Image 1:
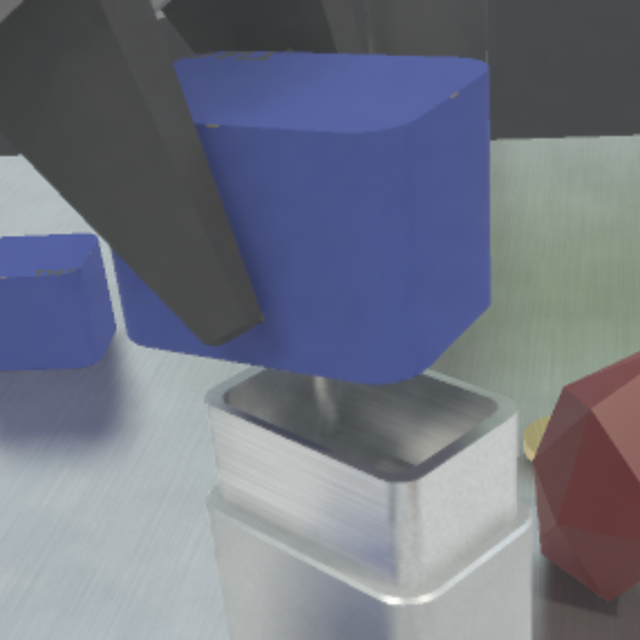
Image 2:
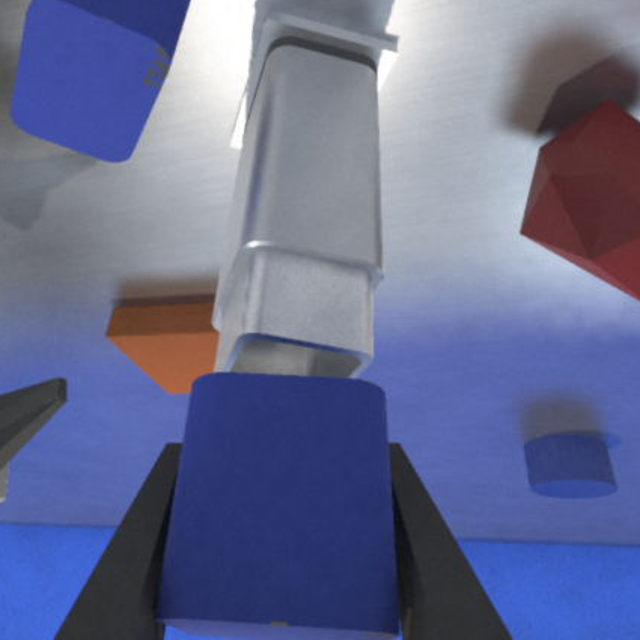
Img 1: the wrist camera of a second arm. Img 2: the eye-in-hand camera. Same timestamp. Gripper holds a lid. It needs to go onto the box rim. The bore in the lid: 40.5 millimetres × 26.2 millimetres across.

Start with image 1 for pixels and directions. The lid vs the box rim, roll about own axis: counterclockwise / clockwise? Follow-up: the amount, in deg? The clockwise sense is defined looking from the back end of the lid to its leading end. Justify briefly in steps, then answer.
Across its leading end, its midline runs from [172, 297] to [459, 339]
Matched to the box rim, that would run from [199, 283] to [434, 357]
So it's rolled about 15° counterclockwise
So: counterclockwise, 15°
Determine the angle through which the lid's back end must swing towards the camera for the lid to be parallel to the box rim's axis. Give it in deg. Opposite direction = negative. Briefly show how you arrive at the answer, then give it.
If it were straight, the lid would be seen about 65° from end-on
It's seen about 66° from end-on
Its back end leans 66 - 65 = 1° away from the camera, so its leading end points towards the camera
So: 1
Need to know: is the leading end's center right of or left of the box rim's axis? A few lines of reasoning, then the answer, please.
Leading end at [307, 317], box rim at [356, 401]
Gap along the axis ≈ 10.7 mm
Pushed straight on, it lands at [313, 386]
Its miss has a component of 40.7 px left
Scale that way ≈ 7.14 px/mm
Offset = 40.7 / 7.14 = 5.7 mm
So: left
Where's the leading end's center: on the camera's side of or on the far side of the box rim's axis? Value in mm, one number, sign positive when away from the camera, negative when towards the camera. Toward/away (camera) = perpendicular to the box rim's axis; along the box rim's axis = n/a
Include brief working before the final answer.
Image 1: leading end at [307, 317], box rim at [356, 401]
Image 2: leading end at [288, 423], box rim at [283, 380]
Let g be the gap along the axis, d the offset away from image 1's camera, and s the offset to the right in image 1
s ≈ -5.7 mm
In image 1 it looks 11.9 mm out along the axis: 0.87 g + 0.49 d + 0.01 s = 11.9
In image 2 it looks 1.4 mm across the axis (right is positive): 0.84 d + 0.55 s = 1.4
Solving: g = 10.7 mm, d = 5.4 mm
So: 5.4
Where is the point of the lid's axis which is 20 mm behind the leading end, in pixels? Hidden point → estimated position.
[292, 171]
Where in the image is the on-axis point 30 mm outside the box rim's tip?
[339, 189]
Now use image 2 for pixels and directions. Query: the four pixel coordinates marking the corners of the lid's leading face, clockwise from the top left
[186, 369], [391, 379], [362, 463], [215, 455]
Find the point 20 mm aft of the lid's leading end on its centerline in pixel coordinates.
[282, 552]
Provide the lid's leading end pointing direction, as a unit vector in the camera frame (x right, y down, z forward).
[0.05, -0.77, 0.64]
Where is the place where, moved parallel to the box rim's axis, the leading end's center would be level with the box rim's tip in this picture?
[292, 366]
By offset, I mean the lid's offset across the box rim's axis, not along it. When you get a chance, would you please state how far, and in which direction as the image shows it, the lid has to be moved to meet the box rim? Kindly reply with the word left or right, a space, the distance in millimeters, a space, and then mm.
left 1.5 mm
